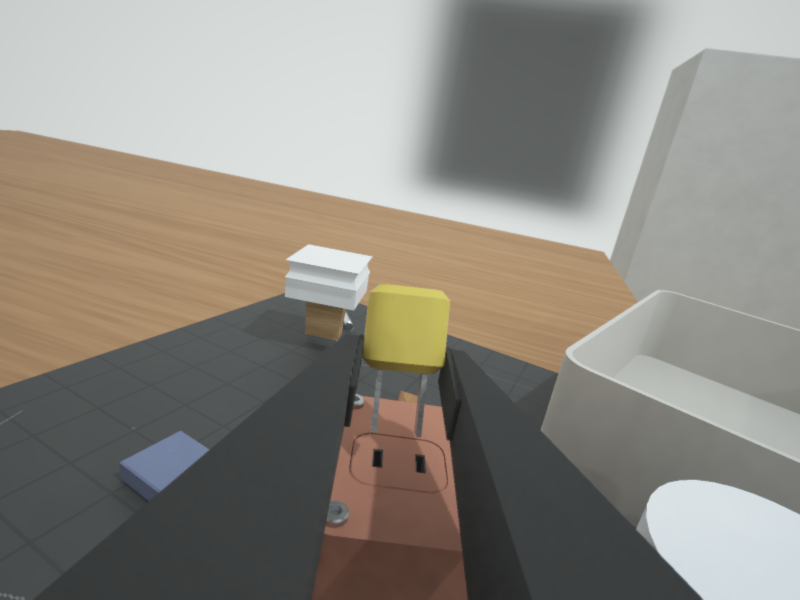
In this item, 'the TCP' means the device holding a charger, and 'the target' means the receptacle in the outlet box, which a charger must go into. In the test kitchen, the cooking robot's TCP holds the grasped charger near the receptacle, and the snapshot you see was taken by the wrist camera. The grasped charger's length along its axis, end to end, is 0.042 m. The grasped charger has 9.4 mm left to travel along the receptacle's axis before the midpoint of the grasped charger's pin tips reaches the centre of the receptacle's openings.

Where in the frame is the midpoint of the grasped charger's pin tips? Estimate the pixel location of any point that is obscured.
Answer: [395, 433]
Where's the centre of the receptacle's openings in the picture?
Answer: [399, 460]
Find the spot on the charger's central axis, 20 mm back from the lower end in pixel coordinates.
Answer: [402, 363]
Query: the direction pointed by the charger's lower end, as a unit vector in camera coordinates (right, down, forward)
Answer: [-0.10, 0.99, -0.07]
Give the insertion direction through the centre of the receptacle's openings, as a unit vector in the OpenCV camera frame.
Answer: [-0.16, 0.93, 0.34]
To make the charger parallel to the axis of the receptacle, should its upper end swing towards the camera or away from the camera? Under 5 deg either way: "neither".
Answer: Towards
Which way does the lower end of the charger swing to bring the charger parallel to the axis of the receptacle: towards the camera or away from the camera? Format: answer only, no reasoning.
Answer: Away
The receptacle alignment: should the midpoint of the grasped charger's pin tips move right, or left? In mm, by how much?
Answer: 2.5 mm right
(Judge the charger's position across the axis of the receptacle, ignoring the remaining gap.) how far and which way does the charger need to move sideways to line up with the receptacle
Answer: 2.5 mm right
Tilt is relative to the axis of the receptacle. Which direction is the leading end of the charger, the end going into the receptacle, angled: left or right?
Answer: right
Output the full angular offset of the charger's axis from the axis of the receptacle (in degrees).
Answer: 24.5
